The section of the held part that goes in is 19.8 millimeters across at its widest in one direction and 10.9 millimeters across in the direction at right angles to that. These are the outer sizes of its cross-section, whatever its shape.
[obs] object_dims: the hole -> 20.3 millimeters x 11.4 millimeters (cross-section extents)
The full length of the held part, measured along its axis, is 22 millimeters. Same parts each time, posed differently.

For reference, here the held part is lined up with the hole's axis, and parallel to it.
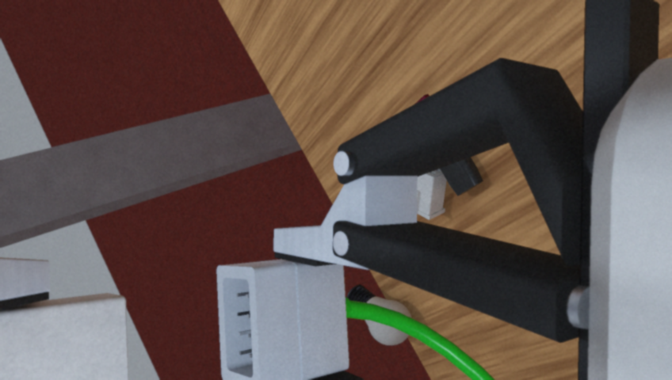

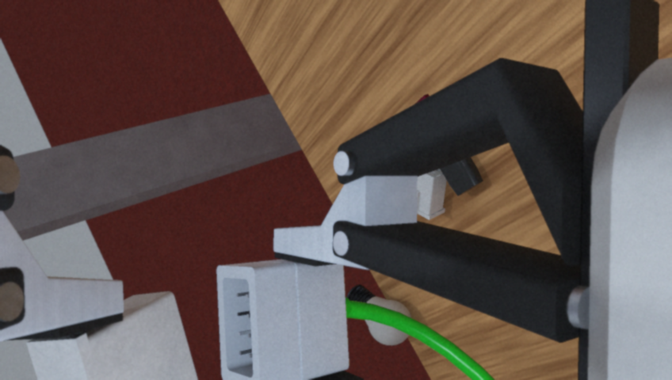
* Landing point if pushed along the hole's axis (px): (246, 327)

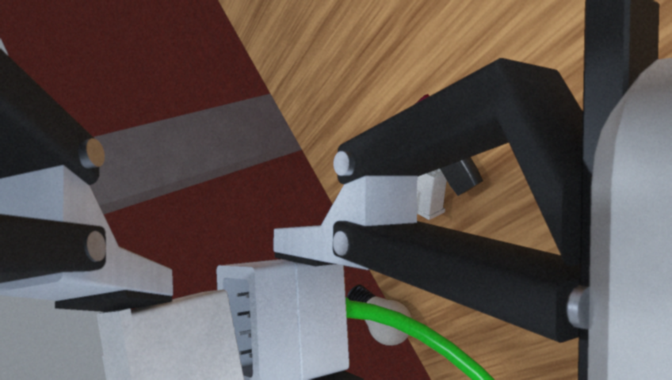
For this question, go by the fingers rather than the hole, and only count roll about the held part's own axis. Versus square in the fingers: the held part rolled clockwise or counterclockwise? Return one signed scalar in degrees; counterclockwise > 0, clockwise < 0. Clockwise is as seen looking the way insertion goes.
-5
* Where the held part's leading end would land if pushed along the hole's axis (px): (239, 334)

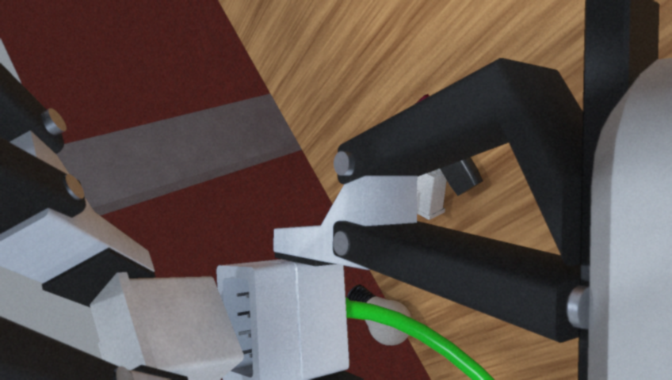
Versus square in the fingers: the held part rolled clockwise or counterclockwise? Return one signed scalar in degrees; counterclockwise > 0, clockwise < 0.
0
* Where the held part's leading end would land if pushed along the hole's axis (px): (232, 325)

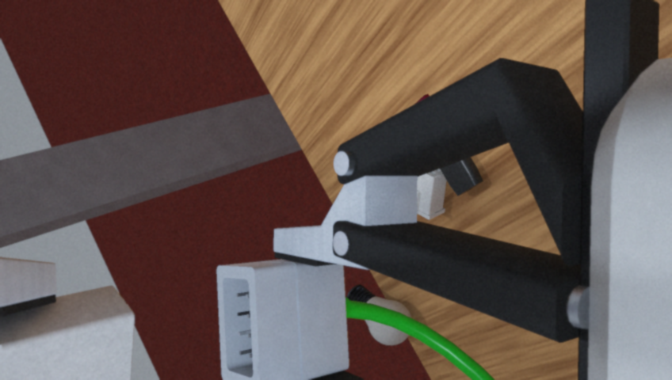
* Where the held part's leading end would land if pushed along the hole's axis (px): (243, 322)
